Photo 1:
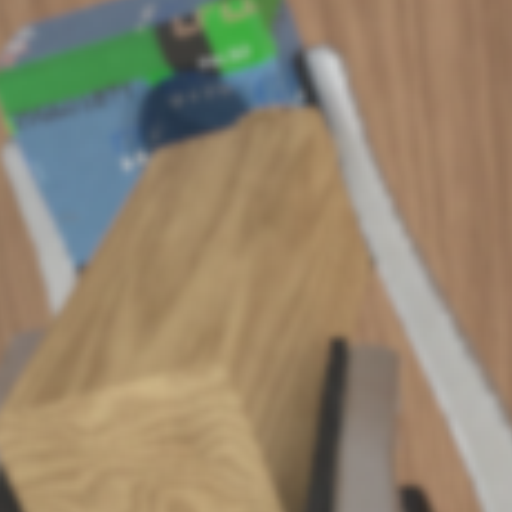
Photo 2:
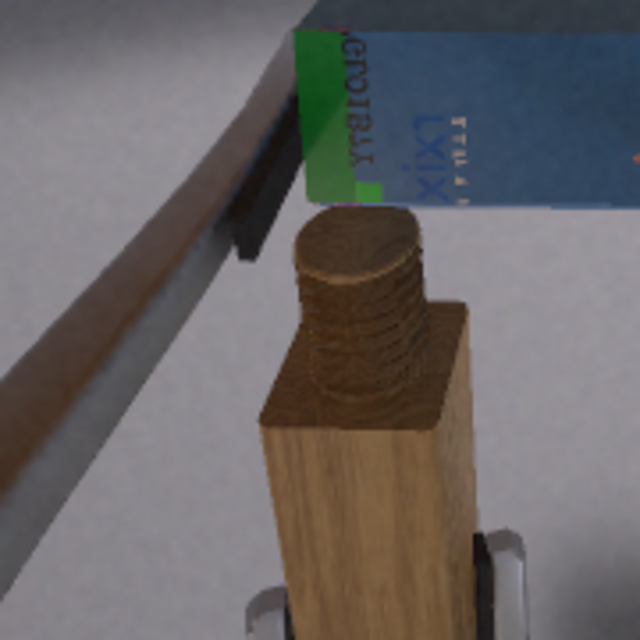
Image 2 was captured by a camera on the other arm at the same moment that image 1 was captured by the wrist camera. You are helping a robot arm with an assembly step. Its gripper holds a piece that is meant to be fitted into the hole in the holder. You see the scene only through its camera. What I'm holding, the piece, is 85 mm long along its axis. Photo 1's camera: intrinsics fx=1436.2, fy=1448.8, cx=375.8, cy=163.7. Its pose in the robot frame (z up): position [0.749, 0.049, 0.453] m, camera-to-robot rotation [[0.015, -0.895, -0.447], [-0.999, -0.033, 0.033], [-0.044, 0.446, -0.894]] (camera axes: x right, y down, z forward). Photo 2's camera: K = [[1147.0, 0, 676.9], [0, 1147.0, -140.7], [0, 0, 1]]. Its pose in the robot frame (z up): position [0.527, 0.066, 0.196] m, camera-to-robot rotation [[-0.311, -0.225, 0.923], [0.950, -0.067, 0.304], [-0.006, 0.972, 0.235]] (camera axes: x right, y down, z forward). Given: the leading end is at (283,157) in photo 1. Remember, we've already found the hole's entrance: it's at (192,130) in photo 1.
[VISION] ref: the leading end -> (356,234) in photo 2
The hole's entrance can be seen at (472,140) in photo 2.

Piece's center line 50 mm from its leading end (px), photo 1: (220,316)
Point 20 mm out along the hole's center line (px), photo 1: (167,192)
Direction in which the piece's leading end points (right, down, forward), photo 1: [0.07, -0.34, 0.94]
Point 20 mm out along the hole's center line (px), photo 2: (478,280)
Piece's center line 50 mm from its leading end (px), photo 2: (386,526)
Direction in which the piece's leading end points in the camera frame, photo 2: [0.01, -0.94, -0.35]
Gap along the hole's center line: 11.5 mm
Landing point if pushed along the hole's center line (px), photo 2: (350,151)
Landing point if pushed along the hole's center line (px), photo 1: (291,122)
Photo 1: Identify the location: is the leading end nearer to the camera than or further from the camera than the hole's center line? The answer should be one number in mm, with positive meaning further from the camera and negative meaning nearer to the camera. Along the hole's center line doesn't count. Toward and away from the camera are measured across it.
-6.2
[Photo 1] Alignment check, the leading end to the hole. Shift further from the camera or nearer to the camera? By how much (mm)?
Further, 6.2 mm
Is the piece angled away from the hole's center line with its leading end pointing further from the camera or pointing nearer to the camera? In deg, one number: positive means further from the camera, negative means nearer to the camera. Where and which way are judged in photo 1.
5.2
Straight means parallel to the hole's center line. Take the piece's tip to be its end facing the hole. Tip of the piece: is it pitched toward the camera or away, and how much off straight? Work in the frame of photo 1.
Away, 5.2°
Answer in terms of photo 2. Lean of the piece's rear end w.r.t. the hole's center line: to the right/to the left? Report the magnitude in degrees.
Right, 0.9°
